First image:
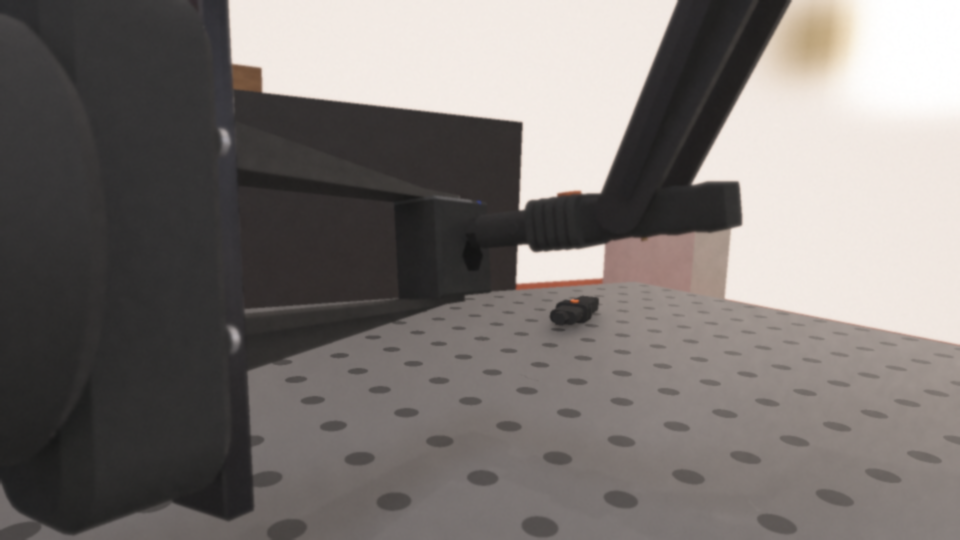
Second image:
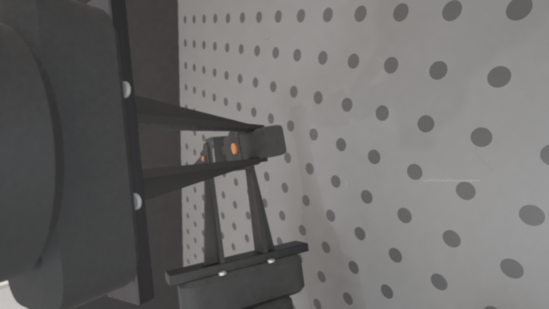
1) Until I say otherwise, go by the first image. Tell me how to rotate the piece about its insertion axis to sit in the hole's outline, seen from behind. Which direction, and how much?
Clockwise, 6 degrees

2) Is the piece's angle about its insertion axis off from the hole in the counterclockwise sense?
Yes.

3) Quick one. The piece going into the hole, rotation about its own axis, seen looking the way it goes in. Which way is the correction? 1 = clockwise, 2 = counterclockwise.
1

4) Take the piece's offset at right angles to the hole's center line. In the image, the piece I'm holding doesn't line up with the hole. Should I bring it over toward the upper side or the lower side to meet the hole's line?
lower

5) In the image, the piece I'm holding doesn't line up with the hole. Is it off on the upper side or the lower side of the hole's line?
upper
